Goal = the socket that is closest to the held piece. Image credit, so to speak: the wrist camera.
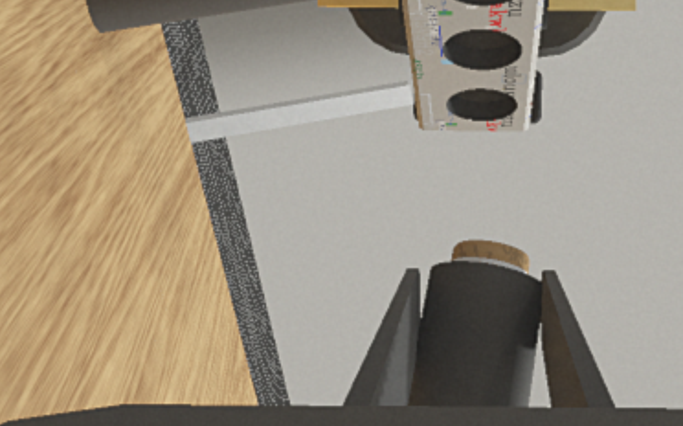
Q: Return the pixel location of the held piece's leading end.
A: (491, 252)

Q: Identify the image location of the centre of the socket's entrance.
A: (482, 50)

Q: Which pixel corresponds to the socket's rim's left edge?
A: (442, 50)

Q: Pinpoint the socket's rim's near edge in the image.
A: (482, 28)

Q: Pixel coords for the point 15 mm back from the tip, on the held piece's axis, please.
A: (479, 325)

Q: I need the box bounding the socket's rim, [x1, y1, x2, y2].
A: [442, 29, 522, 70]

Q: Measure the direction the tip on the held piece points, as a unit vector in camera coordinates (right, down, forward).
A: [0.16, -0.90, 0.42]

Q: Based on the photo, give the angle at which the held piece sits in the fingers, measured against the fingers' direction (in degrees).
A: 59.1

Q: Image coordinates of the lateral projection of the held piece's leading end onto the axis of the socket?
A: (480, 250)

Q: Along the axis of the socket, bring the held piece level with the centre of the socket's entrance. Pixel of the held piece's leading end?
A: (493, 53)

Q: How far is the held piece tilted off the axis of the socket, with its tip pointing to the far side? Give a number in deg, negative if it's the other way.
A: -0.7

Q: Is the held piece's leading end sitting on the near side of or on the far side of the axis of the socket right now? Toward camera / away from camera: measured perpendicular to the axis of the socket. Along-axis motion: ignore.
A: far side

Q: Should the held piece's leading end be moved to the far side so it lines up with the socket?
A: no

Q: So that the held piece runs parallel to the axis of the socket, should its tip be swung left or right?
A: left

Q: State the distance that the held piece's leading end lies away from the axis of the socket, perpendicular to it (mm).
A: 2.7
